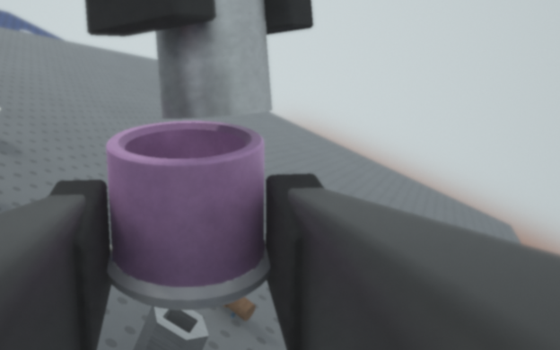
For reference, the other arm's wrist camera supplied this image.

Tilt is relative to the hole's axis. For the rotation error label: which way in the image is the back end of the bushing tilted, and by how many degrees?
Left, 3°
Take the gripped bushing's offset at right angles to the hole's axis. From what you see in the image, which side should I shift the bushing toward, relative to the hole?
The left
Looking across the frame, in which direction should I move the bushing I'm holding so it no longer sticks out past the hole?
To the left.
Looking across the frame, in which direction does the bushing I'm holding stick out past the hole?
To the right.
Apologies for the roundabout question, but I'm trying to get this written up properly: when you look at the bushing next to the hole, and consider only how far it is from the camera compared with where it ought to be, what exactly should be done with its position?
Move it closer to the camera
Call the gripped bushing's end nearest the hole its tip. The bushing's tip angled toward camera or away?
toward
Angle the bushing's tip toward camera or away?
away
